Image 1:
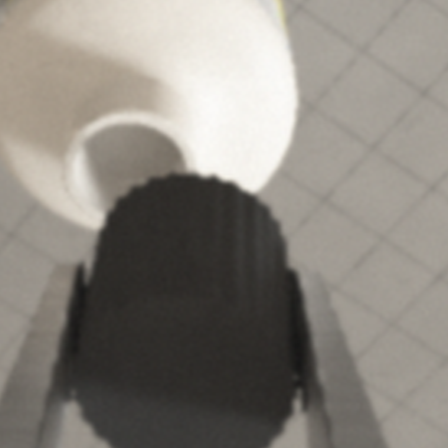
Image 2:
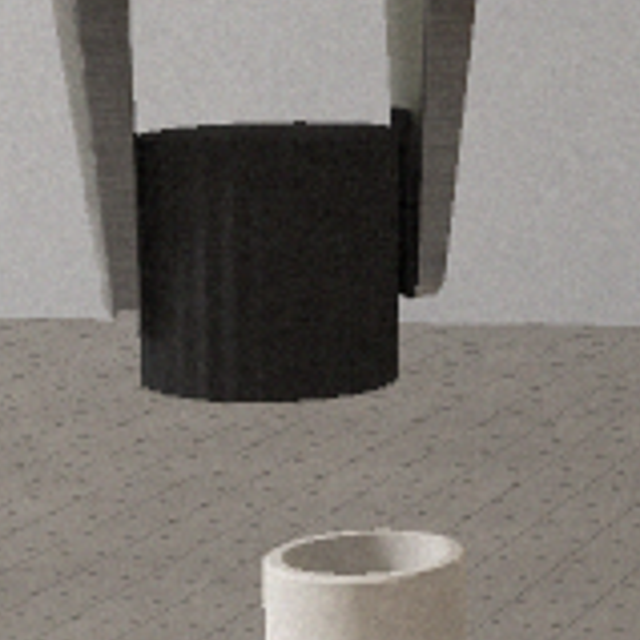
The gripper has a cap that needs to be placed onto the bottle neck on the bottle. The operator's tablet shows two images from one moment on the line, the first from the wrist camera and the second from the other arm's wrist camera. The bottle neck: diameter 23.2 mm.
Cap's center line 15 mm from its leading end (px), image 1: (186, 326)
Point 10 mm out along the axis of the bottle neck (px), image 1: (126, 209)
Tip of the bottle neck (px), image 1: (130, 172)
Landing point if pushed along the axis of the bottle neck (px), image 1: (192, 173)
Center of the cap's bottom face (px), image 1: (191, 253)
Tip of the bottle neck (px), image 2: (364, 553)
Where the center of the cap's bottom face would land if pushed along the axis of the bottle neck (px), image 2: (276, 563)
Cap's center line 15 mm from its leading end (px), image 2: (268, 236)
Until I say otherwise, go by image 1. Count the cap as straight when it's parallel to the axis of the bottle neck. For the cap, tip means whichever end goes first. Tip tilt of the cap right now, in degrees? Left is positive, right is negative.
-2°
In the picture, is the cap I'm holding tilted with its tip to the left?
No
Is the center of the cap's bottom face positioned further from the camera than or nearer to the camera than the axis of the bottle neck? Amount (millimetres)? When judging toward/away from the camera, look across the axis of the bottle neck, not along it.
0.6 mm nearer
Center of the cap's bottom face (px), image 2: (268, 379)
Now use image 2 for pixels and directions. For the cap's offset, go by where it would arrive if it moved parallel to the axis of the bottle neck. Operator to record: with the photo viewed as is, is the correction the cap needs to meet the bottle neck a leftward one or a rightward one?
Rightward
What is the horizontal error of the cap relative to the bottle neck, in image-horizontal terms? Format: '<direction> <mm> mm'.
left 10.0 mm
